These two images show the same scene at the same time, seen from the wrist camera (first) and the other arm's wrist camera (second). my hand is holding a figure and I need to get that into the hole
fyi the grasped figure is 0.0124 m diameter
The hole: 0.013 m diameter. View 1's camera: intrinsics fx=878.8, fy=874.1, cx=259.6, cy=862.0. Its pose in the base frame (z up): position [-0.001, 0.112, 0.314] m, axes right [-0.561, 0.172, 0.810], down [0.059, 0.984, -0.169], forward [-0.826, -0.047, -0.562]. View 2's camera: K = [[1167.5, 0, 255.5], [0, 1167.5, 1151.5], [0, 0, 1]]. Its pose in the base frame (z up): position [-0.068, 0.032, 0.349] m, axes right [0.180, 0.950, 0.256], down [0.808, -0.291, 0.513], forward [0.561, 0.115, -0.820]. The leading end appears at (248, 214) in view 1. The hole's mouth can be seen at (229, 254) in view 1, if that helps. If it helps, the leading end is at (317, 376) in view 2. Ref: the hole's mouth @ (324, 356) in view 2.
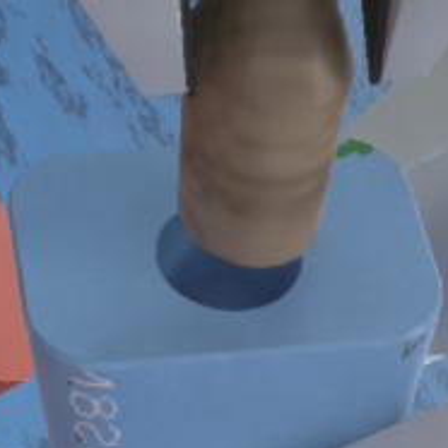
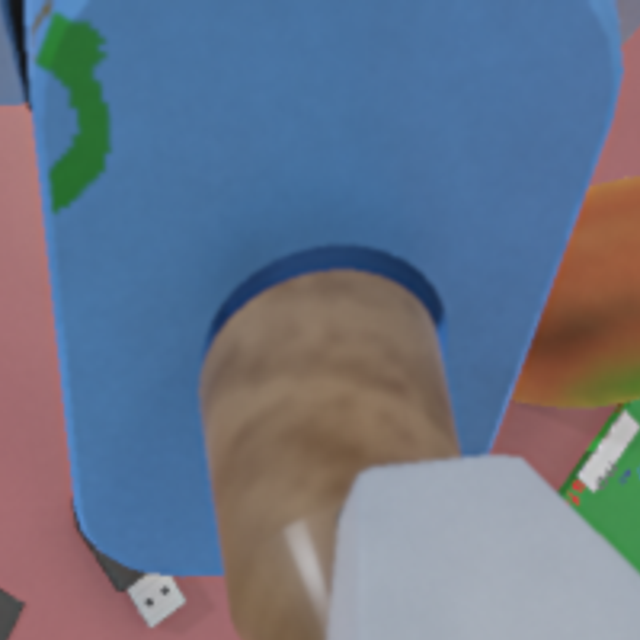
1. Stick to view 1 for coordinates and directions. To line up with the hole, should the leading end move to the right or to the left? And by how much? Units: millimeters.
left, 1.5 mm
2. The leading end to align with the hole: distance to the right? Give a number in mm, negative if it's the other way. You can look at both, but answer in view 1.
-1.5
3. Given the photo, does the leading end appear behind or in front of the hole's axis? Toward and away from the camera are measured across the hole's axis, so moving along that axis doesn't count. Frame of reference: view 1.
behind
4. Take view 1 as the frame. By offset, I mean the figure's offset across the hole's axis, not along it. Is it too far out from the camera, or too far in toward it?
Too far out from the camera, 1.2 mm.
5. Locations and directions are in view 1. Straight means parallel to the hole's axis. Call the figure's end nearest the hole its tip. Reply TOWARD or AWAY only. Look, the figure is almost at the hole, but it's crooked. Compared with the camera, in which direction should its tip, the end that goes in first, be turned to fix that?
TOWARD
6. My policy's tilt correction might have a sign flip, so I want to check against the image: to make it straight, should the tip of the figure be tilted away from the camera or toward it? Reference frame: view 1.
The tip should be tilted toward the camera.
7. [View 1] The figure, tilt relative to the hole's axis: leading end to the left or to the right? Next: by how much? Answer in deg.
left, 4°
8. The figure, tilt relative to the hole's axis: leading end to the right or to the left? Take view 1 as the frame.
left
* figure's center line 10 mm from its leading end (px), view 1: (265, 87)
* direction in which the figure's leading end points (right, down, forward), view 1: [-0.14, 0.25, 0.96]
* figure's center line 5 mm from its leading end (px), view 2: (331, 459)
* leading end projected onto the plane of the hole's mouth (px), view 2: (312, 328)
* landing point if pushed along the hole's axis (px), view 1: (246, 245)
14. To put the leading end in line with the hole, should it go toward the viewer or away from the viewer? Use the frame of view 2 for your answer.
away
